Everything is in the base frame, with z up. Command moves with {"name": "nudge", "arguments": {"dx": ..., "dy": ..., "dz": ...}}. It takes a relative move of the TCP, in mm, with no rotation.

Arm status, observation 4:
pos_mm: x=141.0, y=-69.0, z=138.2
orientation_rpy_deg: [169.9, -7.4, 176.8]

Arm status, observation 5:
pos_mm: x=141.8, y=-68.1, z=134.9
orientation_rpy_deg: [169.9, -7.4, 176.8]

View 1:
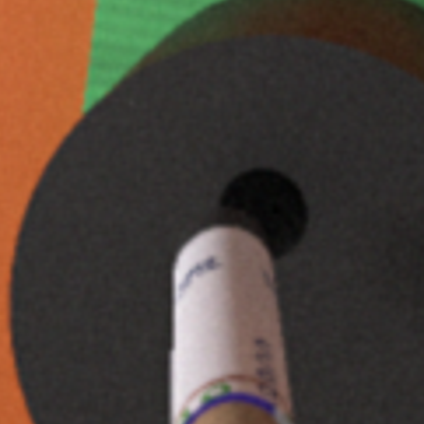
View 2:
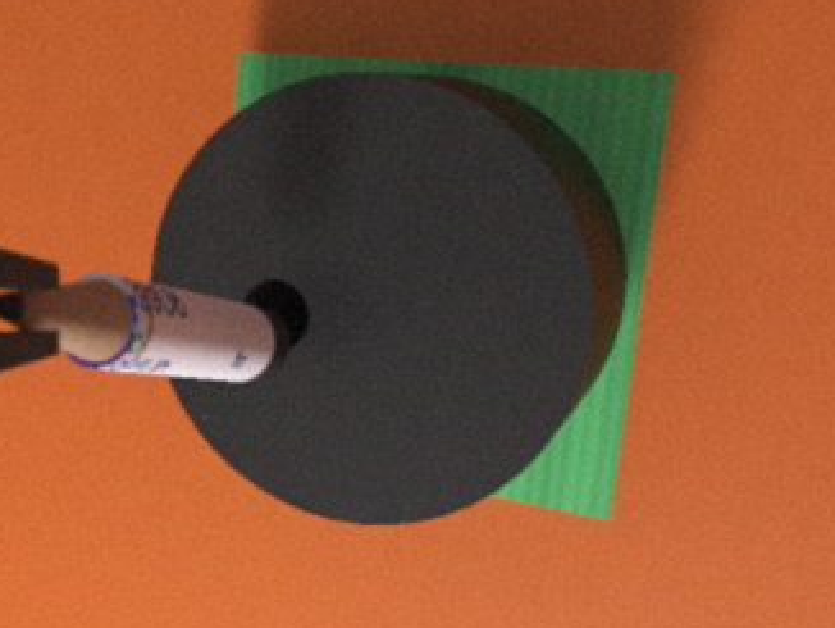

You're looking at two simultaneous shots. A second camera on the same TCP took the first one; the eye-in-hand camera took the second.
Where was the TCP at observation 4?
x=141.0, y=-69.0, z=138.2
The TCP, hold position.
{"name": "nudge", "arguments": {"dx": 0.0, "dy": 0.0, "dz": 0.0}}
